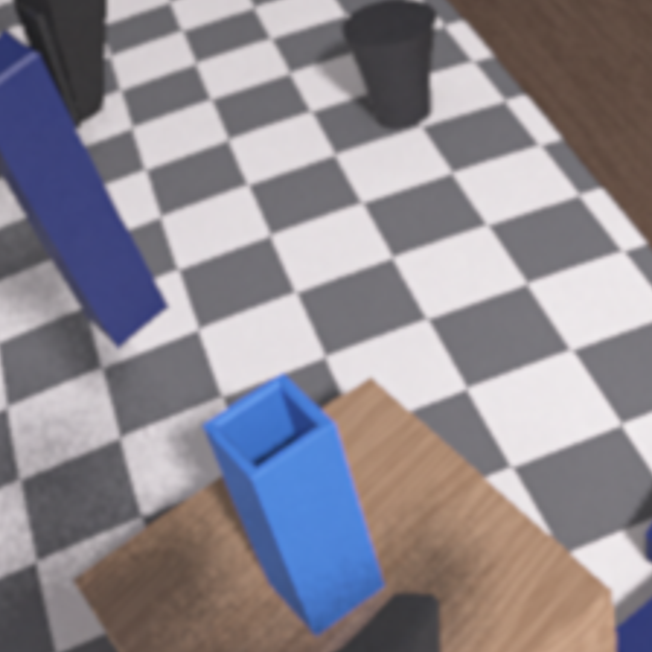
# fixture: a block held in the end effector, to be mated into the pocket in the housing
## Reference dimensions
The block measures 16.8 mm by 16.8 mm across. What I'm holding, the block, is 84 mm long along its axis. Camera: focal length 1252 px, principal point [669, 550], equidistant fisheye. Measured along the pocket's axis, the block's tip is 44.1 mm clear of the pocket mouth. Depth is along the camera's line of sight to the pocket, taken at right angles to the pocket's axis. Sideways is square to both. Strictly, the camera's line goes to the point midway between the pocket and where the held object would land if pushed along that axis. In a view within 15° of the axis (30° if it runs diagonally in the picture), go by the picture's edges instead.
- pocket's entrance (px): [267, 423]
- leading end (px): [128, 314]
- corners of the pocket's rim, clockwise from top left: [217, 423], [278, 384], [318, 422], [255, 464]
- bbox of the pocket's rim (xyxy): [217, 384, 318, 464]
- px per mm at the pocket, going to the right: 3.6
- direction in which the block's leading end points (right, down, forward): [0.05, 0.49, 0.87]
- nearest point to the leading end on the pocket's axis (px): [227, 305]
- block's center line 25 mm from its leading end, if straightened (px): [99, 239]
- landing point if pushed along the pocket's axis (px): [176, 429]

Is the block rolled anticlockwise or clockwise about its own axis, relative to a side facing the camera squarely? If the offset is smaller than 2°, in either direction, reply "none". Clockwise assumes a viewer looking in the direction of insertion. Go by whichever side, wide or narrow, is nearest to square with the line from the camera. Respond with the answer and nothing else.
anticlockwise

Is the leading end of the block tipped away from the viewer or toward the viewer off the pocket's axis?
away

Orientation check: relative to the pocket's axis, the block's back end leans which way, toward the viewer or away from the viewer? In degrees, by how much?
5° toward

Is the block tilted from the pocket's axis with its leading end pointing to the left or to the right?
right

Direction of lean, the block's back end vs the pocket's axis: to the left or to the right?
left

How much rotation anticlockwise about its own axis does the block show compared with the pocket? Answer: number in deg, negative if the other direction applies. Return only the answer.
+3
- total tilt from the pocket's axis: 7°
